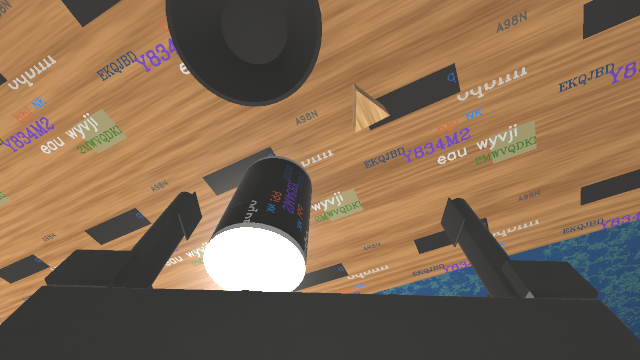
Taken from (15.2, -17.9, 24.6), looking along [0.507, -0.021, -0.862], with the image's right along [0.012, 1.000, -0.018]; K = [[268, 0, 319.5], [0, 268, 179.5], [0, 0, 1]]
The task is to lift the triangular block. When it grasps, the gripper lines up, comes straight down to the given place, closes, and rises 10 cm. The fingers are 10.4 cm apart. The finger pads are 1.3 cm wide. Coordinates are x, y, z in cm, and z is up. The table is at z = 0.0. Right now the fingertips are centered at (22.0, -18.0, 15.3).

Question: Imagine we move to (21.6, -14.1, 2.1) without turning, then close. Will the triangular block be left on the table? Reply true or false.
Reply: false

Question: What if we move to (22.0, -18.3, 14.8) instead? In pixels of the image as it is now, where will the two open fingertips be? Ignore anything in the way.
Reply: (198, 198) and (434, 203)

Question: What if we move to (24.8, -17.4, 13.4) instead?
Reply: (237, 226) and (429, 230)

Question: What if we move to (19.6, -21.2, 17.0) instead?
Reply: (65, 175) and (381, 182)

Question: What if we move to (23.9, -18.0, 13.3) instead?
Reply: (223, 211) and (421, 216)

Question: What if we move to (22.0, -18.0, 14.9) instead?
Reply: (203, 199) and (440, 204)

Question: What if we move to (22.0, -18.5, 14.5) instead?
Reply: (196, 194) and (426, 199)

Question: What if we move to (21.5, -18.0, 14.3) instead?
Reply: (206, 182) and (437, 187)

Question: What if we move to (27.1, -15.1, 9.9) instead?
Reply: (290, 218) and (441, 221)
